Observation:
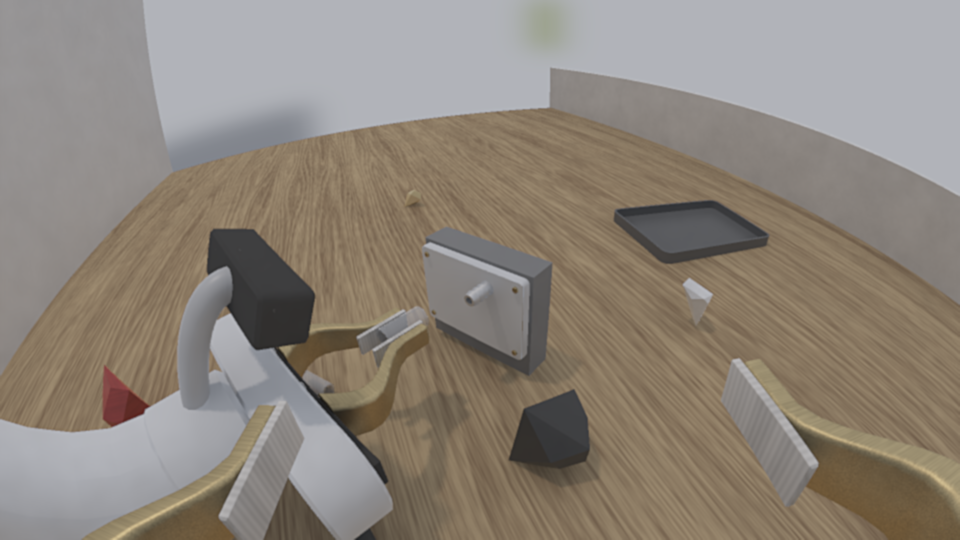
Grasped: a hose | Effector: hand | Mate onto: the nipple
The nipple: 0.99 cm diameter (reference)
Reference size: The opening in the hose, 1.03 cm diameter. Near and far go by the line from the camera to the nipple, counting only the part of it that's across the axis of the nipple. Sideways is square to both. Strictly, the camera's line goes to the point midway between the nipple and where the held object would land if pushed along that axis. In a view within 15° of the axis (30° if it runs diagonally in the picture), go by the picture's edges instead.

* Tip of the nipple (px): (469, 300)
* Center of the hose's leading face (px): (421, 316)
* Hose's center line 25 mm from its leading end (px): (387, 336)
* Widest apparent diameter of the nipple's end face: 13 px
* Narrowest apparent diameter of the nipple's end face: 8 px
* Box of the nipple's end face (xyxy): [464, 295, 474, 306]
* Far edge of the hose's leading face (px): (417, 319)
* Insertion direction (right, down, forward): [0.63, -0.42, 0.65]
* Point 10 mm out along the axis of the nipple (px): (457, 308)
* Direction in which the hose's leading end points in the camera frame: [0.67, -0.41, 0.62]
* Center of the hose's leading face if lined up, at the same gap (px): (438, 322)
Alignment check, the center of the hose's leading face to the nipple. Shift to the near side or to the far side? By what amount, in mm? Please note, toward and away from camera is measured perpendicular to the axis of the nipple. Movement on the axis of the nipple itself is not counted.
Near side, 11 mm
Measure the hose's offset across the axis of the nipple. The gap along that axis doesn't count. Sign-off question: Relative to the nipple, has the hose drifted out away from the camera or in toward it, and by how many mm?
Out away from the camera, 11 mm
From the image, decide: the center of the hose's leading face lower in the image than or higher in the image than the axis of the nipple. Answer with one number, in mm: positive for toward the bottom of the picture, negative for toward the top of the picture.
-9
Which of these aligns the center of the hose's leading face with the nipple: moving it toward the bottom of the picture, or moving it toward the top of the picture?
Down
